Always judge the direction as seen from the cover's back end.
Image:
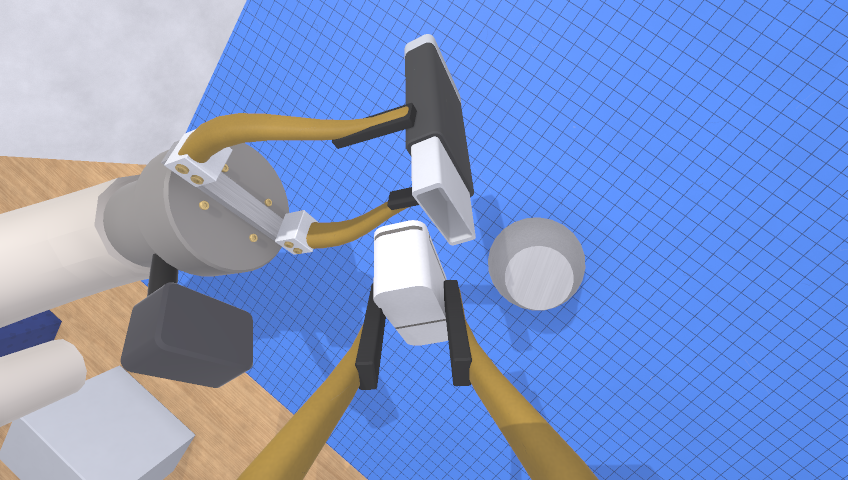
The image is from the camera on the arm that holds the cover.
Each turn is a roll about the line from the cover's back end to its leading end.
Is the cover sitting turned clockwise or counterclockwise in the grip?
Counterclockwise
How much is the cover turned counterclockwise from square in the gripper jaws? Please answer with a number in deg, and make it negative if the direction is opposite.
12
